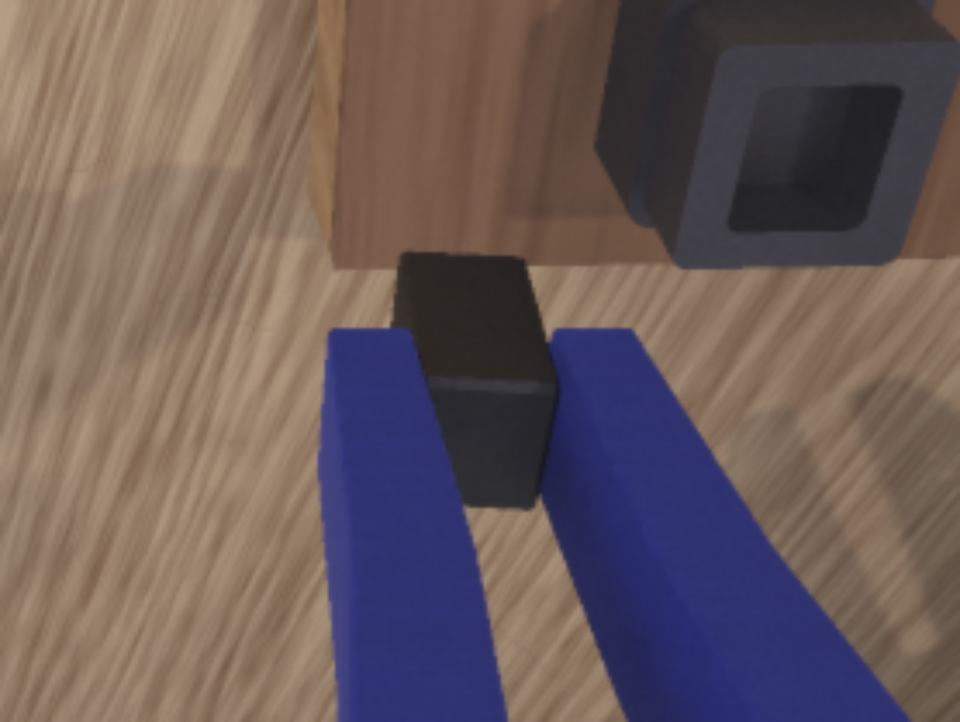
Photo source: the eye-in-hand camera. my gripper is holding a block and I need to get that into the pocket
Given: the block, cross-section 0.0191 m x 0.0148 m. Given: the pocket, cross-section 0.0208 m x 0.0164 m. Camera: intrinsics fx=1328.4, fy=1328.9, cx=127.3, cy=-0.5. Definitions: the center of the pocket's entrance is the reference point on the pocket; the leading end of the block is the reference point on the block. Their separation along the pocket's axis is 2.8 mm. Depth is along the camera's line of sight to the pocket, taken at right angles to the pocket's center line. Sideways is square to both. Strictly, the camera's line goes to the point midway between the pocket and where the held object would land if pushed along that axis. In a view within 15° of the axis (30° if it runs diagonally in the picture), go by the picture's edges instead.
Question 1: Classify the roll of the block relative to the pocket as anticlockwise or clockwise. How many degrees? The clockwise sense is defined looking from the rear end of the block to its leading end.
Clockwise, 1.4°

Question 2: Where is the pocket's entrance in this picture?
(812, 161)

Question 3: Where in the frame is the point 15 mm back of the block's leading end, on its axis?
(470, 403)

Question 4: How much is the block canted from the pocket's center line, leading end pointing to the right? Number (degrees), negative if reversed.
3.9

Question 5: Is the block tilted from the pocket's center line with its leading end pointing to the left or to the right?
Right

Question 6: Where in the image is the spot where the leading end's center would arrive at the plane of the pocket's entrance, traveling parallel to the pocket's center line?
(447, 295)

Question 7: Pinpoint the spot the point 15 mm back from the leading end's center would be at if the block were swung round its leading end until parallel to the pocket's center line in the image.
(481, 403)

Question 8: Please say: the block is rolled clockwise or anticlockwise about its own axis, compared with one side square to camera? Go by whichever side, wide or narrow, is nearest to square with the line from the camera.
Clockwise

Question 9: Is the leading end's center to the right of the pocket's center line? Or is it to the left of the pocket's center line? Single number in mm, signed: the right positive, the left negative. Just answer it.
-44.8

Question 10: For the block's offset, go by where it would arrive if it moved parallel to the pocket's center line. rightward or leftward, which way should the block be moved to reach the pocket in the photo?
rightward

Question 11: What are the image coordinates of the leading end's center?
(452, 310)
